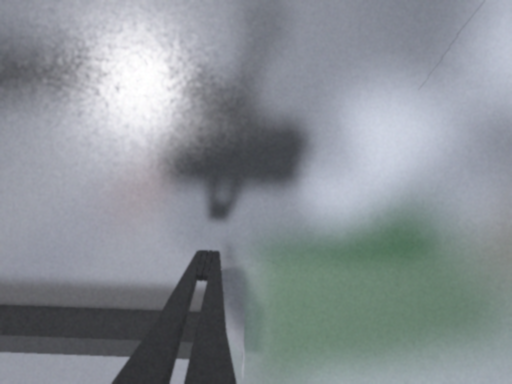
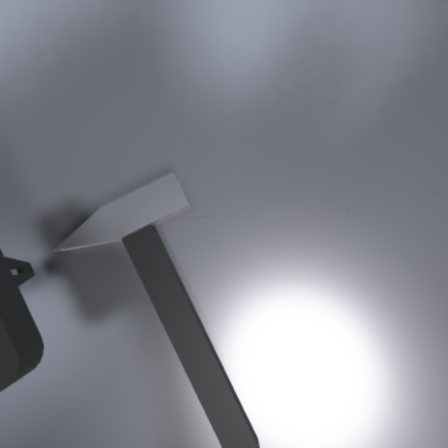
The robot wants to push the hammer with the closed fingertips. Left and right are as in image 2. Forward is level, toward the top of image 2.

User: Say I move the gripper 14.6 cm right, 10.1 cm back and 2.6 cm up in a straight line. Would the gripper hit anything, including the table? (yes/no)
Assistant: no
